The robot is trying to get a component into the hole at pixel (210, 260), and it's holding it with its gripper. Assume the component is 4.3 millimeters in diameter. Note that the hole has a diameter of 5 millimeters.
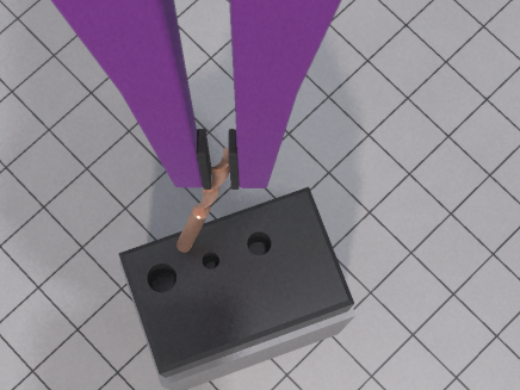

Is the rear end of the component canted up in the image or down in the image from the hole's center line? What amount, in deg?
10 degrees up
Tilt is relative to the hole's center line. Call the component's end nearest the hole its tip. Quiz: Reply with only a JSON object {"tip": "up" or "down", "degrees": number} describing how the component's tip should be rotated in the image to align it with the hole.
{"tip": "up", "degrees": 10}
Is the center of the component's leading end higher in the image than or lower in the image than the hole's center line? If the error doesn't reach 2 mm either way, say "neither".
higher
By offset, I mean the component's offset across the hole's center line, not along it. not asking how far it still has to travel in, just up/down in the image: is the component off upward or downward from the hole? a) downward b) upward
b
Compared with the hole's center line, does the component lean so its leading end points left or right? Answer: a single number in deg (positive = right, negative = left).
-15
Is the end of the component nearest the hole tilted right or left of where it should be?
left
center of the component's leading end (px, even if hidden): (183, 245)
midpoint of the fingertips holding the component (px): (221, 178)
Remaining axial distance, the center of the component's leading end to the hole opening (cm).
Unclear when looking along the axis: probably 0.00 to 1.50 cm. A side view would settle it.
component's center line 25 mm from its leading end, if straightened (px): (175, 224)
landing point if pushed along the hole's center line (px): (184, 247)
